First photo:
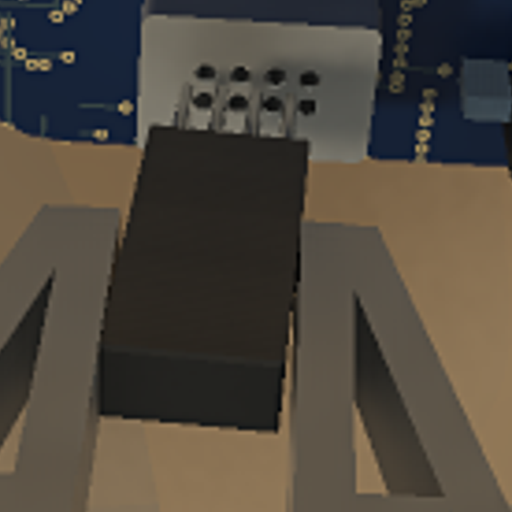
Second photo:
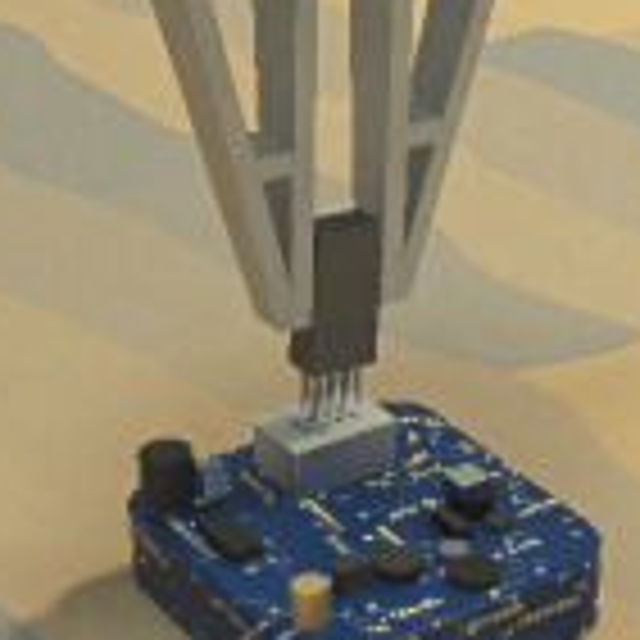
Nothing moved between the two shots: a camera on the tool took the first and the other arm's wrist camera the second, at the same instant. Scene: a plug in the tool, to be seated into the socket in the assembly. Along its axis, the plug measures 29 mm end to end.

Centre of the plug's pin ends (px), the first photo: (238, 107)
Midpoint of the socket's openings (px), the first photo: (257, 91)
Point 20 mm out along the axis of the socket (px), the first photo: (253, 271)
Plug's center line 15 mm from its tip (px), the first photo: (215, 239)
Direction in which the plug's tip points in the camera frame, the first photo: [0.03, -0.55, 0.83]
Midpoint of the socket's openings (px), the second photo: (324, 419)
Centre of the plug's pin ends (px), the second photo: (330, 405)
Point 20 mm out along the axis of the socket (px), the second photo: (320, 297)
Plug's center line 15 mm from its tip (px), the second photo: (334, 313)
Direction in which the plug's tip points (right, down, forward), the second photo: [-0.11, 0.88, 0.46]
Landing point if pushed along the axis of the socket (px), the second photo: (330, 415)
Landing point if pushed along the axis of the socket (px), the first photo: (238, 93)
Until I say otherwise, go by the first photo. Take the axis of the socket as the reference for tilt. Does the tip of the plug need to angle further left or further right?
Further left
